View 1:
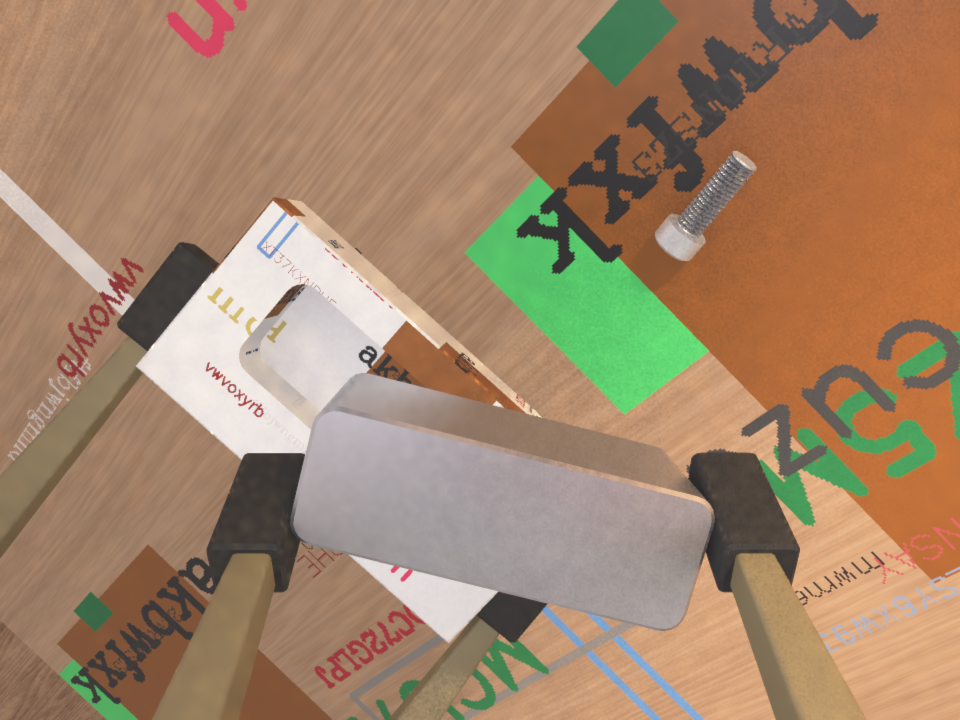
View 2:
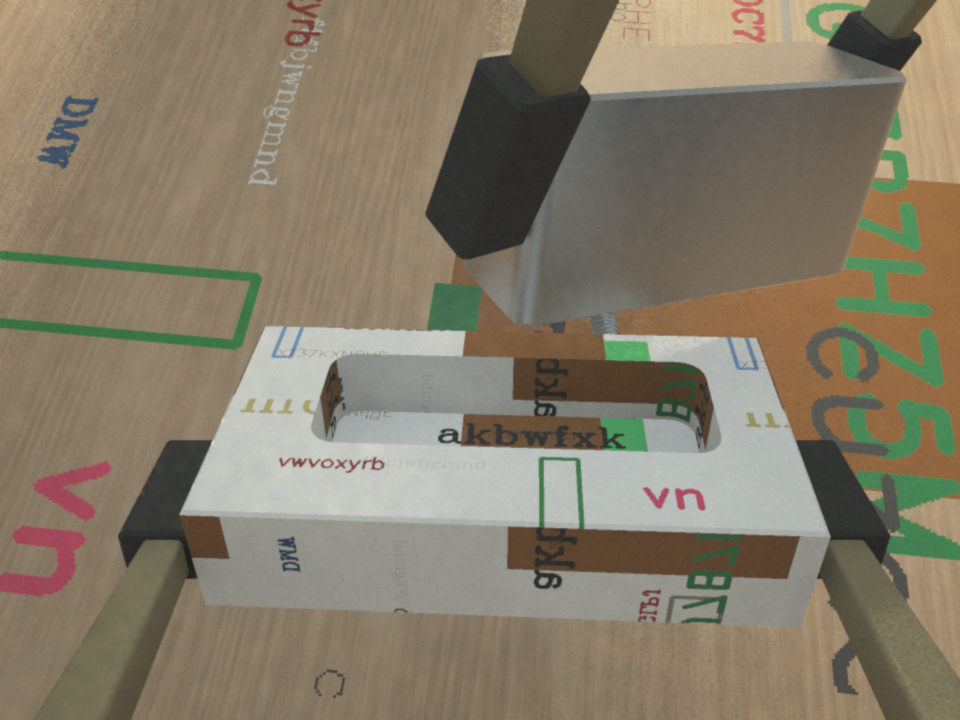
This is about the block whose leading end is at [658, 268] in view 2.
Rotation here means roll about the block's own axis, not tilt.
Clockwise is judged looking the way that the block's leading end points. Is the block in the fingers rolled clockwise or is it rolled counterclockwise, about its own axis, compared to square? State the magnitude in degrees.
clockwise, 15°

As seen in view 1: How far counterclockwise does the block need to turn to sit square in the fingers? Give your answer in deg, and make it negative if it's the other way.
15

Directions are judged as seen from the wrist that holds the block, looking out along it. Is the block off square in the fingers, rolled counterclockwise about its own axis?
no
